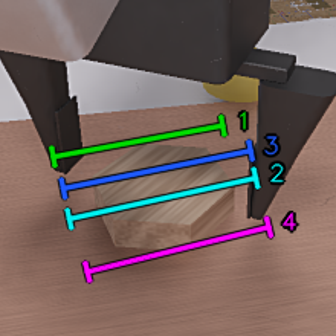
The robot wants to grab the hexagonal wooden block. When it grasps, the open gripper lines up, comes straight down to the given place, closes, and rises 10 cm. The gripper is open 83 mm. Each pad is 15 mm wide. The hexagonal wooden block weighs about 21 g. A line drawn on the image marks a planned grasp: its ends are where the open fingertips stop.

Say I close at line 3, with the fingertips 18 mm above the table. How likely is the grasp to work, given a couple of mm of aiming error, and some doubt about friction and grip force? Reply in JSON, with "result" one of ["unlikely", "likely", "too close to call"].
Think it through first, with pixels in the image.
Open fingertips: [63, 188] and [250, 150]
Way in: clear.
Between the pads: nothing. They close 3 mm short of it.
Answer: {"result": "unlikely"}
